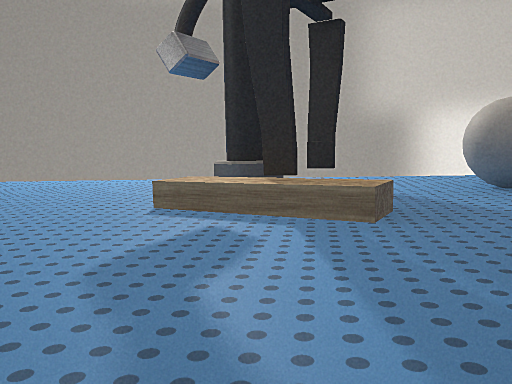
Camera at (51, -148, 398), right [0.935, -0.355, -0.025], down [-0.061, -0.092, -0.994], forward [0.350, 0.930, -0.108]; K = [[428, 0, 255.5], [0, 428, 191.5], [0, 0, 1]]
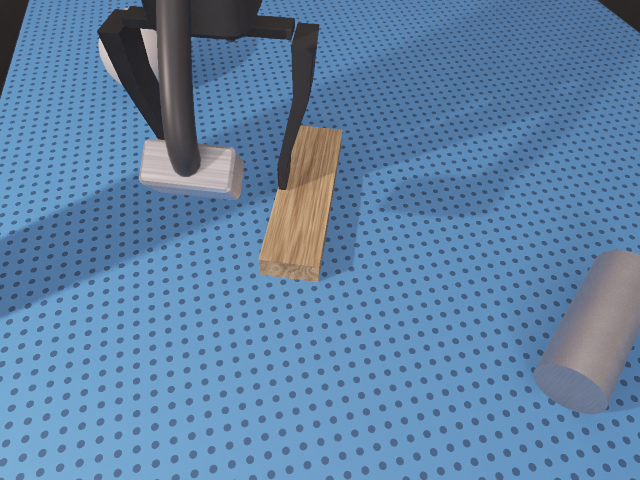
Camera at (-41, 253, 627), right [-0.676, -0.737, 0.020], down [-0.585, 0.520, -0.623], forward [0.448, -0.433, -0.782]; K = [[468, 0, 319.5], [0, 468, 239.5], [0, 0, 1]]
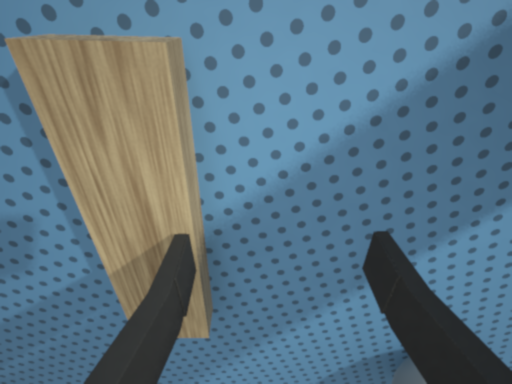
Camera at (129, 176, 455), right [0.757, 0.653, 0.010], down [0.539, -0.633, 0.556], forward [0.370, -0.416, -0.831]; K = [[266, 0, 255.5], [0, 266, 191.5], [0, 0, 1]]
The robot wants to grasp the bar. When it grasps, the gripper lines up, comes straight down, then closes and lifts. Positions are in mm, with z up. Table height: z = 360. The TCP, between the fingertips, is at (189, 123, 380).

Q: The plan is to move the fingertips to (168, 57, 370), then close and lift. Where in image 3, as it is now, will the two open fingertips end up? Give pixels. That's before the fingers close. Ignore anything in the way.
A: (91, 289) and (229, 287)

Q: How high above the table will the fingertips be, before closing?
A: 10 mm

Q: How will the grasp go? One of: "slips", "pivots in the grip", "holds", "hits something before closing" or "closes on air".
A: holds
